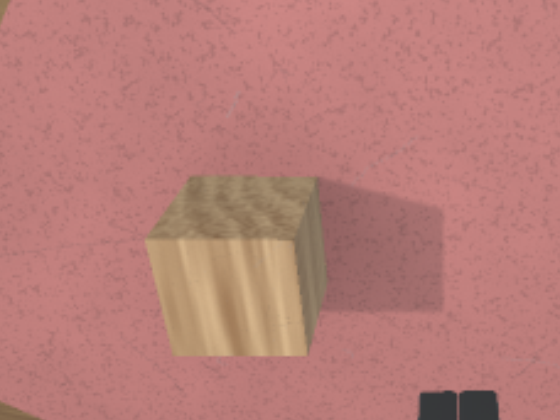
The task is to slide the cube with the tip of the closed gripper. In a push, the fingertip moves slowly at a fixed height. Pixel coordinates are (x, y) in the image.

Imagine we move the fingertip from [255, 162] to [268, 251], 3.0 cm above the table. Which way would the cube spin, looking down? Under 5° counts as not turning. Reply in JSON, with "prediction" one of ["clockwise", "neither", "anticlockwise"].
{"prediction": "clockwise"}
